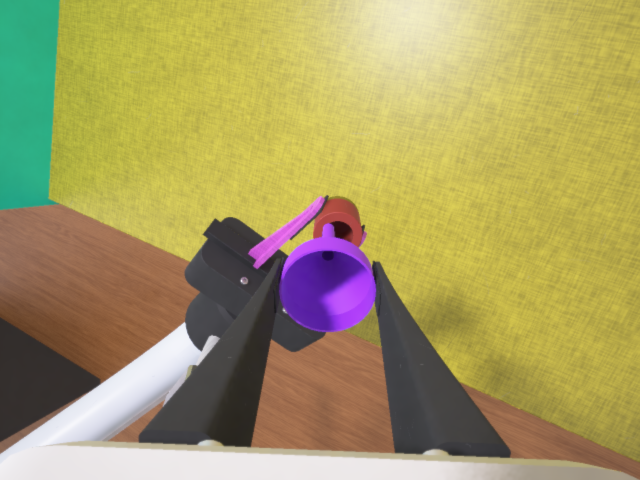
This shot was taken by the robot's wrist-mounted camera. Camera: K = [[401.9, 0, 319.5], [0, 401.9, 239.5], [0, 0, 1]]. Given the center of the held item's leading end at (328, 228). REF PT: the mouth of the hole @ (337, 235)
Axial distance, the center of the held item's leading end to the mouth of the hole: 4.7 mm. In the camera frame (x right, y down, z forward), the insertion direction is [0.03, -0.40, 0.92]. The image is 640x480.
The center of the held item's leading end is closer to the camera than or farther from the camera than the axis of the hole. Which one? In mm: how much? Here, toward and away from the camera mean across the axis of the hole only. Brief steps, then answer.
Tip at (328, 228), hole at (337, 235)
Gap along the axis ≈ 4.7 mm
Pushed straight in, it lands at (328, 225)
Its miss has a component of 10.1 px closer to the camera
Scale that way ≈ 1.77 px/mm
Offset = 10.1 / 1.77 = 5.7 mm
So: Closer, 5.7 mm
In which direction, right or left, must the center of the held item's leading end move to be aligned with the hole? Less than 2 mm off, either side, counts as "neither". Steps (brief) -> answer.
Tip at (328, 228), hole at (337, 235)
Gap along the axis ≈ 4.7 mm
Pushed straight in, it lands at (328, 225)
Its miss has a component of 9.1 px left
Scale that way ≈ 1.92 px/mm
Offset = 9.1 / 1.92 = 4.7 mm
So: Right
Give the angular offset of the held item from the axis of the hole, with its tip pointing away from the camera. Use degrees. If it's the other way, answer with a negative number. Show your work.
If it were straight, the held item would be seen about 22° from end-on
It's seen about 22° from end-on
Its tail end leans 22 - 22 = 0°
So: 0
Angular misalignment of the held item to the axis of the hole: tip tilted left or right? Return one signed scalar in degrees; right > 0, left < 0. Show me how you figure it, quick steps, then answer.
Tip at (328, 228)
50 mm back along its center line: (327, 275)
If it were straight, that would be at (327, 276)
The difference has a component of 0.5 px right
At about 2.53 px/mm, that's 0.5 / 2.53 = 0.2 mm
Its tail end leans asin(0.2 / 50) = 0° that way
So: 0
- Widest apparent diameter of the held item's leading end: 11 px
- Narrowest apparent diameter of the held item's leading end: 10 px
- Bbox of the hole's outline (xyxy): [322, 221, 353, 249]
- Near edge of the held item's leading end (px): (328, 223)
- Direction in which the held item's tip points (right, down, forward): [0.03, -0.40, 0.92]
